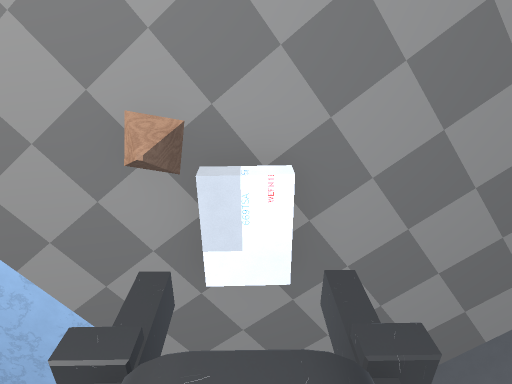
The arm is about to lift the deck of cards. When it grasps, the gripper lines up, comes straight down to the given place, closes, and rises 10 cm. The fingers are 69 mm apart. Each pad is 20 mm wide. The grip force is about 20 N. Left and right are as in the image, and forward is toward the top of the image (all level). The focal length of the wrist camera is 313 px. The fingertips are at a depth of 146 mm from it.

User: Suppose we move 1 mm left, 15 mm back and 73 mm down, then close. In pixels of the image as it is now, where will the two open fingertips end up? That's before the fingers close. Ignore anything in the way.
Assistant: (197, 231) and (296, 231)

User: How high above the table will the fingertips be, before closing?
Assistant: 12 mm

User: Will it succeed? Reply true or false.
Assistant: true

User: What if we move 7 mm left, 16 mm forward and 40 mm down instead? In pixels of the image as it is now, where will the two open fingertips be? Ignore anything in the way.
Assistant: (172, 214) and (295, 214)

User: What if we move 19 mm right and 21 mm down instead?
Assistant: (219, 258) and (348, 257)

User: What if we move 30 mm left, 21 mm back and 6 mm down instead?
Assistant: (120, 312) and (256, 310)

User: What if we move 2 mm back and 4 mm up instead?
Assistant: (172, 296) and (322, 294)

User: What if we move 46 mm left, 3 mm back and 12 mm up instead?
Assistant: (62, 313) and (222, 311)

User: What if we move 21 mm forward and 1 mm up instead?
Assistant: (168, 249) and (325, 248)

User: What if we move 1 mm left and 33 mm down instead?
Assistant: (183, 246) and (306, 245)

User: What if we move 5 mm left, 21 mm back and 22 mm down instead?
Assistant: (176, 288) and (300, 287)
